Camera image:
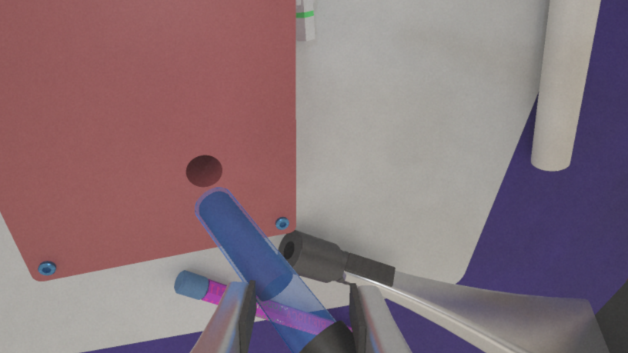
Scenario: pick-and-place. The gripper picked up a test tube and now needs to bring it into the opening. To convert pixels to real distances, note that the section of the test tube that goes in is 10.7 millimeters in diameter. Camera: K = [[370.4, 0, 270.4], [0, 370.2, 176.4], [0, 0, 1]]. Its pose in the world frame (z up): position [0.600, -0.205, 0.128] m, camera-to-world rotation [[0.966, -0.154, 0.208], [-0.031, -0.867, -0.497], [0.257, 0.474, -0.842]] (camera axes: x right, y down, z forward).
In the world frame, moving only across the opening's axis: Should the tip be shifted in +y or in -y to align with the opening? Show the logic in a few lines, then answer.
Move right ≈ -0.1 mm, along [1.00, 0.08, 0.00]
Move away from the camera ≈ 2.0 mm, along [0.08, -1.00, 0.00]
y: -0.1 × 0.08 + 2.0 × -1.0 = -2.0 mm
Answer: -y

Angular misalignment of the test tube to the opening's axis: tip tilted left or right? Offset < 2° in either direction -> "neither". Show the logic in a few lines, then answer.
Tip at [211, 201]
30 mm back along its center line: [278, 290]
If it were straight, that would be at [230, 283]
The difference has a component of 48.1 px right
At about 4.88 px/mm, that's 48.1 / 4.88 = 9.9 mm
Its rear end leans asin(9.9 / 30) = 19° that way, so its tip points left
Answer: Left

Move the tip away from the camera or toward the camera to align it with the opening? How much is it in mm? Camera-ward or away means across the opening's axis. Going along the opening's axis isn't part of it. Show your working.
Tip at [211, 201], opening at [204, 171]
Gap along the axis ≈ 20.7 mm
Pushed straight in, it lands at [203, 165]
Its miss has a component of 5.7 px toward the camera
Scale that way ≈ 2.85 px/mm
Offset = 5.7 / 2.85 = 2.0 mm
Answer: Away, 2.0 mm

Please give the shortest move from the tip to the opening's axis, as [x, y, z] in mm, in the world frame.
[0.1, -2.0, 0.0]

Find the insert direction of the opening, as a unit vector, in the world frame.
[0.00, 0.00, -1.00]

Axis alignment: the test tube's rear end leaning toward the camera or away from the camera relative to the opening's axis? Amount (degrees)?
Away, 19°

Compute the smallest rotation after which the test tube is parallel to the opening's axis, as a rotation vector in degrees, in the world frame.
[-17, -21, 0]
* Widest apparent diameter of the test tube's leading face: 37 px
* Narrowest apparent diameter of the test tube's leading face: 21 px
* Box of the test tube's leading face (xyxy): [195, 187, 227, 214]
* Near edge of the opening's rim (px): [200, 155]
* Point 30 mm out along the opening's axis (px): [217, 228]
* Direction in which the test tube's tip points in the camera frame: [-0.58, -0.61, 0.54]
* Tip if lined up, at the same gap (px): [212, 207]
